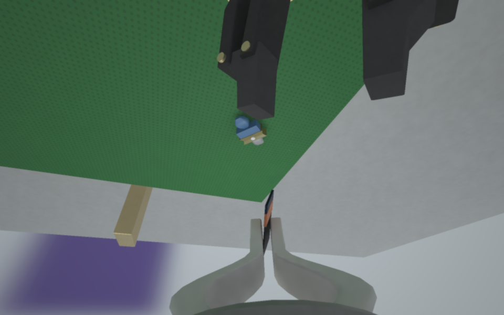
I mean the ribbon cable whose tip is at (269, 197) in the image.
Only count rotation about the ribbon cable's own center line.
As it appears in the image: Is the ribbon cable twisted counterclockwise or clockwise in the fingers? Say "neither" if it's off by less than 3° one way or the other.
Clockwise
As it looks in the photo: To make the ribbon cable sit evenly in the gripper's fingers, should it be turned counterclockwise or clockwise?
Counterclockwise
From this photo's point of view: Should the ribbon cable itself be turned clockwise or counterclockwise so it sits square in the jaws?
Counterclockwise
